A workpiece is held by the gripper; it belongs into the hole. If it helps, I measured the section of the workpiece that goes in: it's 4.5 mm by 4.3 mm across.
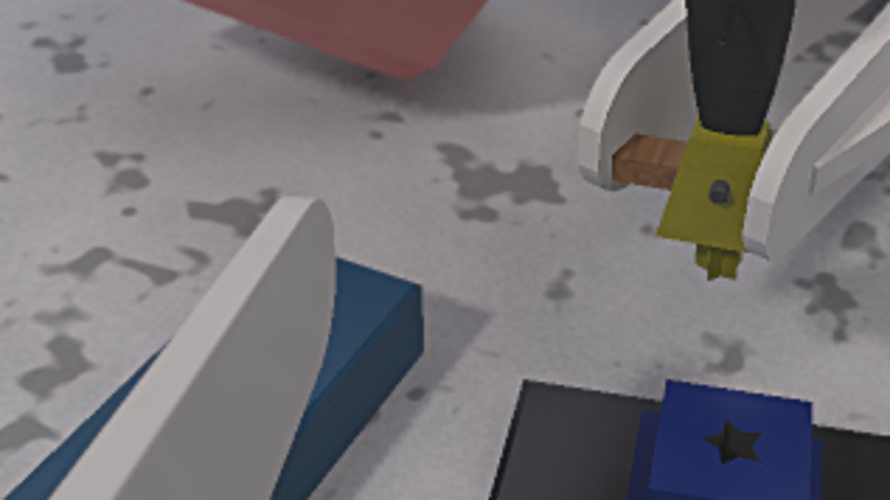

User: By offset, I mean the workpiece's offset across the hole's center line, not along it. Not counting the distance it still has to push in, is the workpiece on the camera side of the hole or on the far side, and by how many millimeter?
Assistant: On the far side, 14.5 mm.
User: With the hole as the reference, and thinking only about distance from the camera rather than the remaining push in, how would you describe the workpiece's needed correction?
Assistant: Closer to the camera
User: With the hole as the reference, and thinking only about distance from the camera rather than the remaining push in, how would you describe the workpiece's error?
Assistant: Further from the camera than the target
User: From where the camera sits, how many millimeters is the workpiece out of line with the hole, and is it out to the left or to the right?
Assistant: 4.2 mm, to the left
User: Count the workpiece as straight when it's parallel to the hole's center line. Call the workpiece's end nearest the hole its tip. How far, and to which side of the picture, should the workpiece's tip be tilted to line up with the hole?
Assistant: 4° to the left
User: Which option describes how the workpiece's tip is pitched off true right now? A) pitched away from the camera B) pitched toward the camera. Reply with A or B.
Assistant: A
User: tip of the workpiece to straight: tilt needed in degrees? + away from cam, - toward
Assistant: -2°
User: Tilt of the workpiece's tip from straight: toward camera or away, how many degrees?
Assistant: Away, 2°
